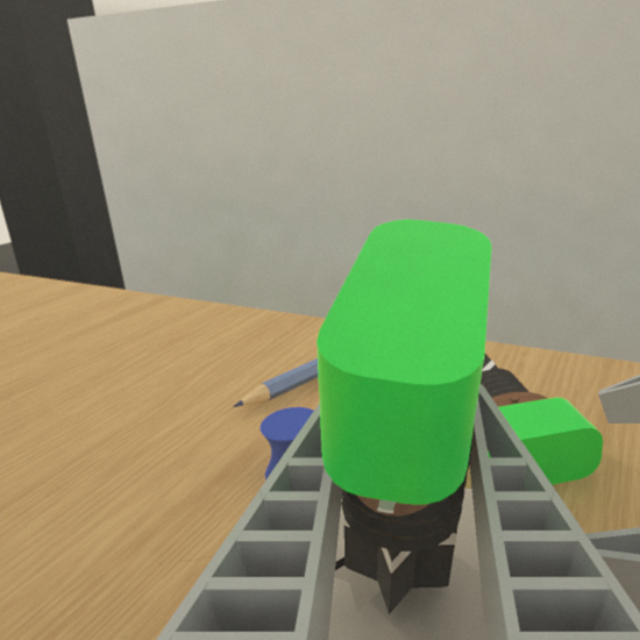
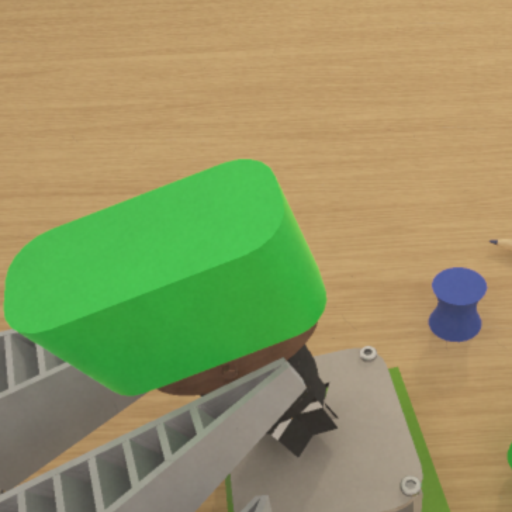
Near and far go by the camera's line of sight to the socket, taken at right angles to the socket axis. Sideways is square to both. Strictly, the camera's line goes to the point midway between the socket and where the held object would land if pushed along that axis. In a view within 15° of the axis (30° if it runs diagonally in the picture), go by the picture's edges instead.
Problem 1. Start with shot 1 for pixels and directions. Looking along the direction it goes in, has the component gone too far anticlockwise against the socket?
Yes
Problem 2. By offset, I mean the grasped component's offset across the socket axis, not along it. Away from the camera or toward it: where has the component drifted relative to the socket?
Toward it
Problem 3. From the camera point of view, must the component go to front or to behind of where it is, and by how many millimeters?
To behind, 2.9 mm
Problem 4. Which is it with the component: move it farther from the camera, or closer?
Move it farther from the camera, 2.9 mm.
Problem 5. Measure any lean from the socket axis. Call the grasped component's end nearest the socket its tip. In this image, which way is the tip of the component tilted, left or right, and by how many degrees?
Left, 3 degrees
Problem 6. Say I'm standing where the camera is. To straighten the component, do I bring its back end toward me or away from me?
Away
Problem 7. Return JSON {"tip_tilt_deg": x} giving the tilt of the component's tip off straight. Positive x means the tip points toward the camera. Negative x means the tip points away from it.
{"tip_tilt_deg": -12}
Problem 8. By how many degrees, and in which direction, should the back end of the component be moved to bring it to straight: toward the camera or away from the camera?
12°, away from the camera
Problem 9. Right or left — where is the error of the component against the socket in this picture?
Right
